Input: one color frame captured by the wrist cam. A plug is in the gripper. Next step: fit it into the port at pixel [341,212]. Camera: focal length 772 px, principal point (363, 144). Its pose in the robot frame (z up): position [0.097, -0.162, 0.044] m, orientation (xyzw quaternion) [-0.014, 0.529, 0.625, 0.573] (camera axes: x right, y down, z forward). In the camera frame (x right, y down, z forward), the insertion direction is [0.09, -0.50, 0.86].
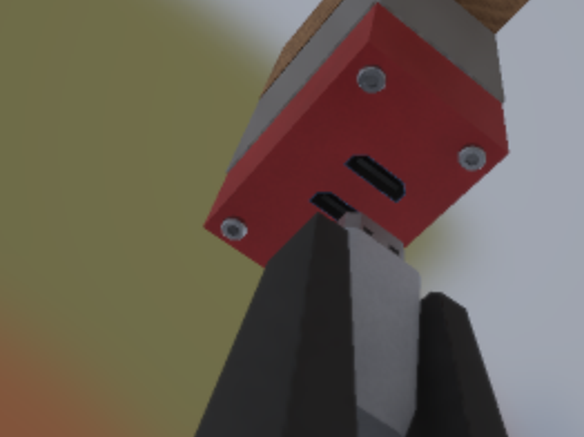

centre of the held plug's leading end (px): (374, 234)
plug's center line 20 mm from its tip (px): (365, 306)
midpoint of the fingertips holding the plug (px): (368, 279)
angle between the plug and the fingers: 3.7°
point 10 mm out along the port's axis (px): (336, 238)
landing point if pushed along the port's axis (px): (384, 164)
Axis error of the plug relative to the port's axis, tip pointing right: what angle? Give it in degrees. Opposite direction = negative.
0.0
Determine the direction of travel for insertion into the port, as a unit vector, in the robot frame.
[0.84, 0.54, 0.00]
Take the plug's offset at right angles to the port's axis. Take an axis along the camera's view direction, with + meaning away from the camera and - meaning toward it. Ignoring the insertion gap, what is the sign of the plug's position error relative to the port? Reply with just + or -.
-
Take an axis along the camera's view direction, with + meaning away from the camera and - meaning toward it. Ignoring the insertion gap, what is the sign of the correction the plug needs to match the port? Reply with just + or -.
+
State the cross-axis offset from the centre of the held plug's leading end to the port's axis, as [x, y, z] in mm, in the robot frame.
[-0.5, 0.8, 16.0]
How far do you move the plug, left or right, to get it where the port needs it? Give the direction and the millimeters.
7 mm left
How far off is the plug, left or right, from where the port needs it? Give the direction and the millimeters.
7 mm right
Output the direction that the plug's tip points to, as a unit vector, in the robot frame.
[0.84, 0.54, 0.00]
